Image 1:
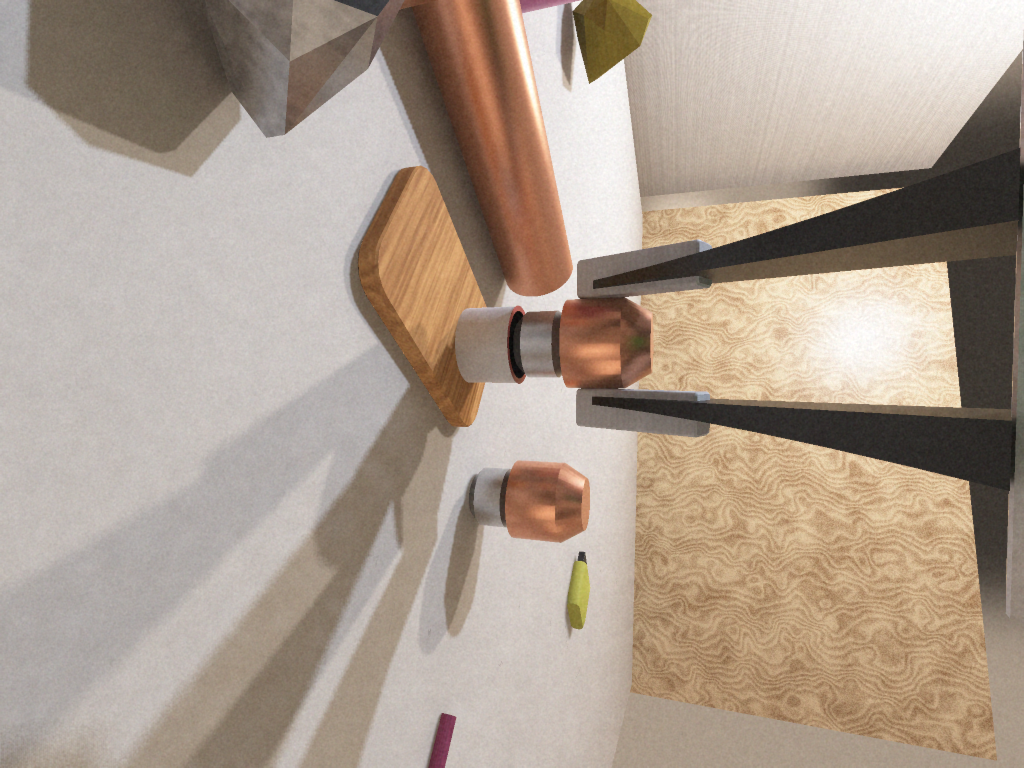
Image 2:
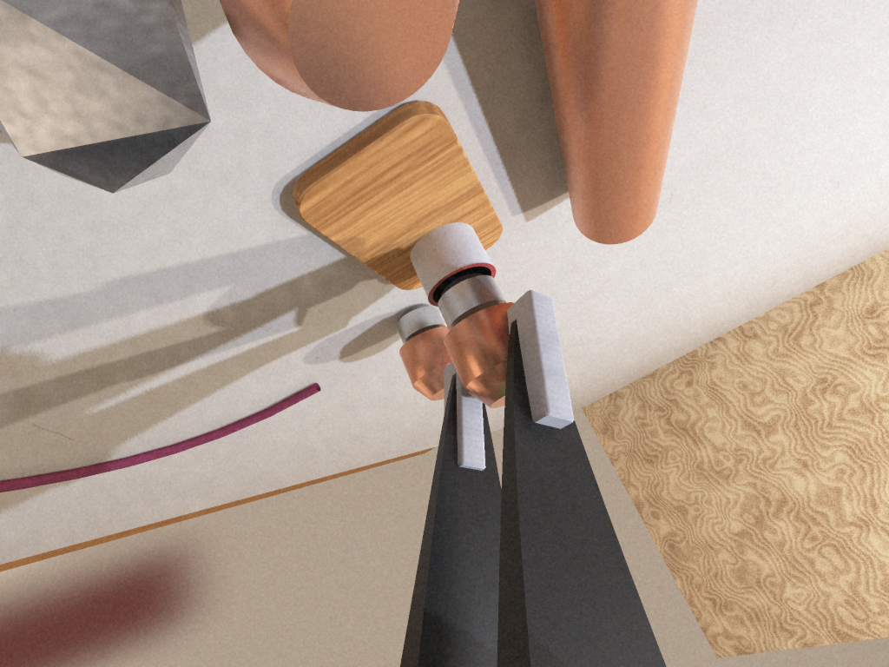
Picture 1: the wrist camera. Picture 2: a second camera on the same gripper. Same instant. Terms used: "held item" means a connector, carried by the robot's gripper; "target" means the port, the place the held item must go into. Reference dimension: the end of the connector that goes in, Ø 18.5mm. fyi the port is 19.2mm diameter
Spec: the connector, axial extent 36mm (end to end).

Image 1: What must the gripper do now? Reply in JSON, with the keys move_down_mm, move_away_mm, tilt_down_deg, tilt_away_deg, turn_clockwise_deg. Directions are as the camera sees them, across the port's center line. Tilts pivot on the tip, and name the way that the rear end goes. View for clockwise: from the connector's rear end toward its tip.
{"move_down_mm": 0.0, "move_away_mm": -0.2, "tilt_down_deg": 0, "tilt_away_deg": 0, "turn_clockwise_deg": 0}
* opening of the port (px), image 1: x=519, y=344
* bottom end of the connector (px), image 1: x=520, y=344
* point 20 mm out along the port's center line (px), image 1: x=589, y=343
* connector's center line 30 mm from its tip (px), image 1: x=628, y=343
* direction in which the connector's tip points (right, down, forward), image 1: [-0.95, -0.01, 0.30]
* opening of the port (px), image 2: x=462, y=285
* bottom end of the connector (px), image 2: x=462, y=286
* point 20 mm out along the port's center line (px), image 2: x=490, y=343
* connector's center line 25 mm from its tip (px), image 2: x=499, y=359
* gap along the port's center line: 0 mm
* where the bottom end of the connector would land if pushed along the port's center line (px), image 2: x=462, y=285
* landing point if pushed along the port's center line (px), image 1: x=519, y=344
